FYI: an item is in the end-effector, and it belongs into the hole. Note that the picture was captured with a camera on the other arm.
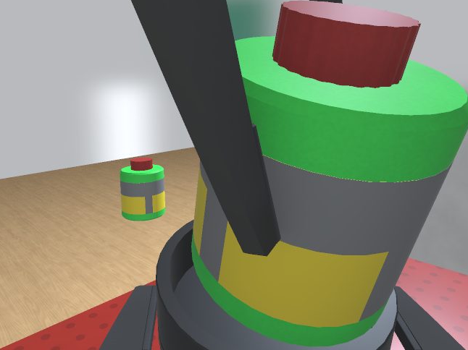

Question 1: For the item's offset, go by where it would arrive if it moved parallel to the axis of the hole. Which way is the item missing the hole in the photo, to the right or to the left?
It's missing it to the right.
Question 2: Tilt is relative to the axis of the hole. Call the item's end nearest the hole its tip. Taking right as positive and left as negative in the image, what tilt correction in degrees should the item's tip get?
7°
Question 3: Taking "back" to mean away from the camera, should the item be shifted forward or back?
back
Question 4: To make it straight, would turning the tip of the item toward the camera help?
Yes
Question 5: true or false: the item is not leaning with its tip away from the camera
false
